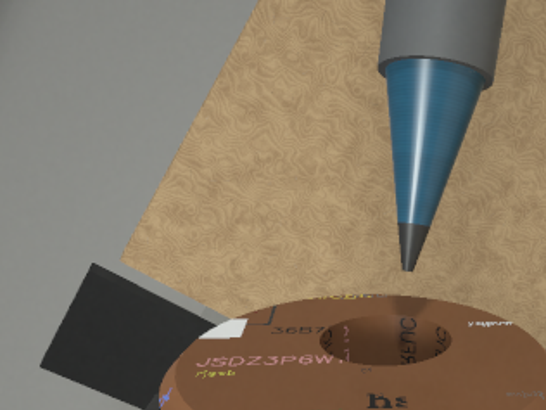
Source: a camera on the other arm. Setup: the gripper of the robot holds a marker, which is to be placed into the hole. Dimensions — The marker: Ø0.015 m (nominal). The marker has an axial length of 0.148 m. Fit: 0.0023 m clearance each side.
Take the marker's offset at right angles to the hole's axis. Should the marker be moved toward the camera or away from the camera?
away from the camera
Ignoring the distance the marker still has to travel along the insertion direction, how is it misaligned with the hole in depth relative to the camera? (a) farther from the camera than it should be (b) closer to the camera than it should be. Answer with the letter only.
b
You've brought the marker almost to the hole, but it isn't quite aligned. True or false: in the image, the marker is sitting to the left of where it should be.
False
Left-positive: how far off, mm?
-3.1 mm
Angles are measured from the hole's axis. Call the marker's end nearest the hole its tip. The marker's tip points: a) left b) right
a
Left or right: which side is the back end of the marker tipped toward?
Right
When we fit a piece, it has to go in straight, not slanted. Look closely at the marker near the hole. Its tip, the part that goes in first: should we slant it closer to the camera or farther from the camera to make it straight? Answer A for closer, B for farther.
B
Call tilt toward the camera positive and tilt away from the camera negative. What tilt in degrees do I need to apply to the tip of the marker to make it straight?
-17°
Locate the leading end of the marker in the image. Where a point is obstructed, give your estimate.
(407, 271)
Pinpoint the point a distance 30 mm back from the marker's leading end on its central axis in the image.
(441, 30)
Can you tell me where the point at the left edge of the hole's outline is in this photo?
(319, 338)
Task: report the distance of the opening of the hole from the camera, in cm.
9.6 cm
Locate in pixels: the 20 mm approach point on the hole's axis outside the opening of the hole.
(384, 198)
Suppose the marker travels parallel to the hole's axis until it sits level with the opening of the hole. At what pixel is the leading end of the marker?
(406, 344)
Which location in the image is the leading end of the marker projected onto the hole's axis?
(385, 266)
